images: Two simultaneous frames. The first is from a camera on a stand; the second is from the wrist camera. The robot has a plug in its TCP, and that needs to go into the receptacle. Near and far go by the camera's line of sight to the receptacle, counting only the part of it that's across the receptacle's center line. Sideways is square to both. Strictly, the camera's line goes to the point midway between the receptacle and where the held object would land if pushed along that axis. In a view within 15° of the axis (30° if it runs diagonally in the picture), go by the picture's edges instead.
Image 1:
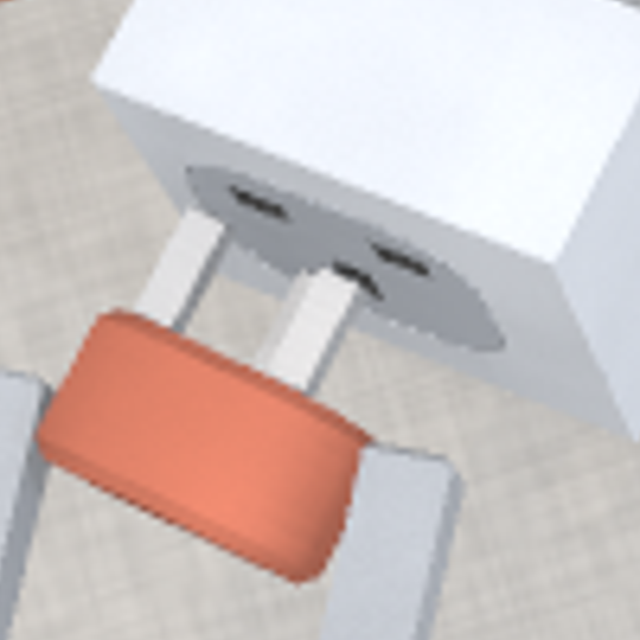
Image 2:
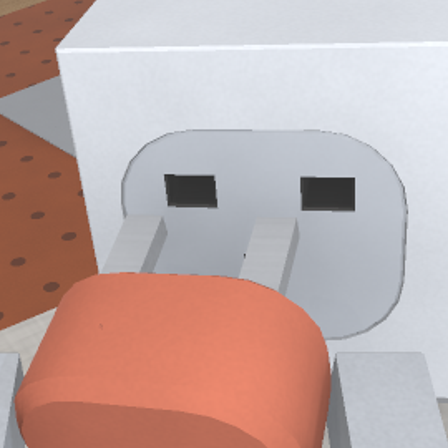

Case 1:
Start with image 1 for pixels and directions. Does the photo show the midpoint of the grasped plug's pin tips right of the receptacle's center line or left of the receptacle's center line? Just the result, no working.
Left

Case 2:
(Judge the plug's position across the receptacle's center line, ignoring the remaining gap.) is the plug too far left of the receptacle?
yes

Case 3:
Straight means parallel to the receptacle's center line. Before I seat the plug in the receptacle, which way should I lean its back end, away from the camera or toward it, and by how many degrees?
Toward the camera, by 10 degrees.

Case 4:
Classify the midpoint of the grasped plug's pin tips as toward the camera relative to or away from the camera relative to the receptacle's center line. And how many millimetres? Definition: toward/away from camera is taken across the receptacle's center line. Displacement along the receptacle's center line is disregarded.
Away, 5.9 mm

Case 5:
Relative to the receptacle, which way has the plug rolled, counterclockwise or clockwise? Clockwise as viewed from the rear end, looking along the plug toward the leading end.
Counterclockwise
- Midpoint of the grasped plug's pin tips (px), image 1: (305, 265)
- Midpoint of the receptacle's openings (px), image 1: (346, 259)
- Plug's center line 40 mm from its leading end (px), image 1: (174, 516)
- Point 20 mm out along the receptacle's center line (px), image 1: (281, 381)
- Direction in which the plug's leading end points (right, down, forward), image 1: [0.44, -0.89, 0.10]
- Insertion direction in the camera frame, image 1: [0.39, -0.88, 0.27]
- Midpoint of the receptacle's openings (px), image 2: (261, 242)
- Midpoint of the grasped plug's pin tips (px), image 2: (222, 265)
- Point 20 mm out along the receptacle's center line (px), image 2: (241, 317)
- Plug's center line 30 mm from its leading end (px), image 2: (175, 409)
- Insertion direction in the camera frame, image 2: [0.22, -0.59, 0.78]
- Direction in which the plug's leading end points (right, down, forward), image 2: [0.26, -0.71, 0.66]
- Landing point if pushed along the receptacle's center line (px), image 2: (224, 258)
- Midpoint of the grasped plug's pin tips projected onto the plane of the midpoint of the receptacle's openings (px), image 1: (311, 253)

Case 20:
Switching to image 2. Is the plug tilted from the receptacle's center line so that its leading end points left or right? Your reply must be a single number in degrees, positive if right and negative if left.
1

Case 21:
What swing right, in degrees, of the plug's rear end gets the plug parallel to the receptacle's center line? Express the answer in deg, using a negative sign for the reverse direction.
1
